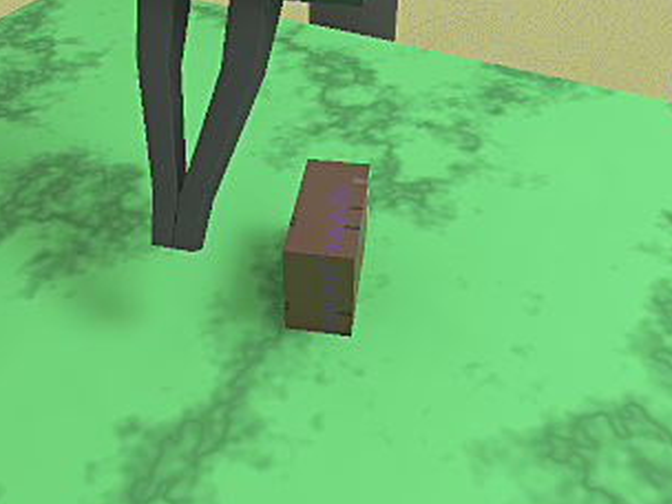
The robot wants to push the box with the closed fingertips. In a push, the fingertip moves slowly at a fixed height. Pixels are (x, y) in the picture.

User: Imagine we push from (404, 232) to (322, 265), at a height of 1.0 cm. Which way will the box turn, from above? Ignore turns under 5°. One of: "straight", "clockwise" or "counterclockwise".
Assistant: counterclockwise
